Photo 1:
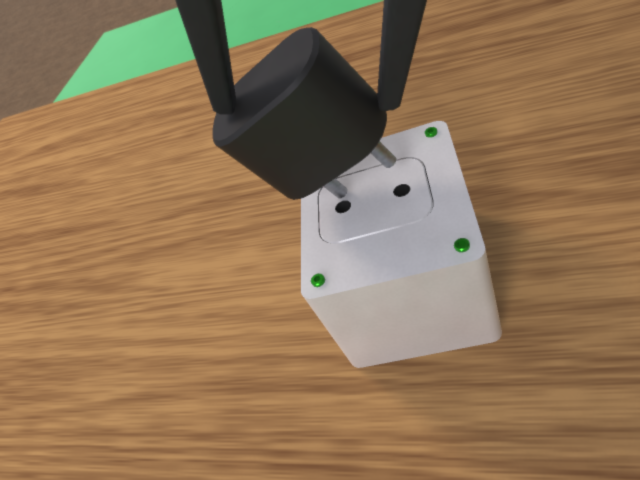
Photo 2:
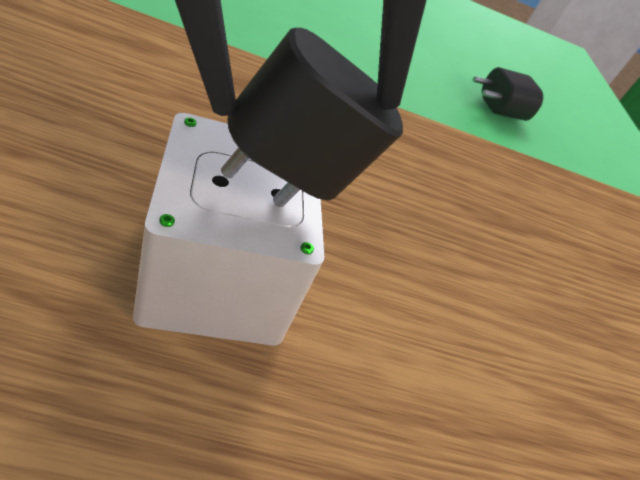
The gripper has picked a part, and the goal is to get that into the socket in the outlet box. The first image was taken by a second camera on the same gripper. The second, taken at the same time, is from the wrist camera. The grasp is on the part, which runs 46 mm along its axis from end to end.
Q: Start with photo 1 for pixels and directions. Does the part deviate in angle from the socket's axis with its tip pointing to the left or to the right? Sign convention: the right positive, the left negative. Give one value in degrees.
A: 20.8
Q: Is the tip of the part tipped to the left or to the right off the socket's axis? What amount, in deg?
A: 20.8 degrees right
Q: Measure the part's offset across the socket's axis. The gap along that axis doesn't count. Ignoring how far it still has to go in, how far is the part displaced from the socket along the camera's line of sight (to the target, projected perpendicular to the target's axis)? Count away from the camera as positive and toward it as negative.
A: +4.9 mm
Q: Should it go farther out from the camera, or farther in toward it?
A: Farther in toward the camera, 4.9 mm.
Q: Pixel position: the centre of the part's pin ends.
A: [366, 178]
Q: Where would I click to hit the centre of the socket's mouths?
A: [371, 198]
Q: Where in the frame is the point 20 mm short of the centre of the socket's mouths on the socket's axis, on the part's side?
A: [352, 151]
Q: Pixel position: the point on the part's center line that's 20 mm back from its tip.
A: [324, 141]
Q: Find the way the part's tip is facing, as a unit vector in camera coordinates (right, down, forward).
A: [0.66, 0.46, 0.59]
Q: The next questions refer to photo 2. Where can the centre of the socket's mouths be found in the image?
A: [250, 187]
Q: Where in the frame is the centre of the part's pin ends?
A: [252, 188]
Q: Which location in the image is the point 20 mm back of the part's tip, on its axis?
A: [292, 145]
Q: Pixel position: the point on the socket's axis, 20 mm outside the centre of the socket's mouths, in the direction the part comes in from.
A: [265, 137]
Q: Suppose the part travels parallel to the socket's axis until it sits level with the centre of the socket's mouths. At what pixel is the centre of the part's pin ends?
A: [249, 198]
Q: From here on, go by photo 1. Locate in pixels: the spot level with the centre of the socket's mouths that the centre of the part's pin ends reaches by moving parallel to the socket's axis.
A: [370, 187]
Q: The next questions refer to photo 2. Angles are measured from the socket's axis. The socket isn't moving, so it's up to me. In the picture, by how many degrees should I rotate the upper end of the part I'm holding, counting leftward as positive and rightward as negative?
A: 20.4°
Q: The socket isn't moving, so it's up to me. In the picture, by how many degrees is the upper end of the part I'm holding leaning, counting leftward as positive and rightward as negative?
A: -20.4°
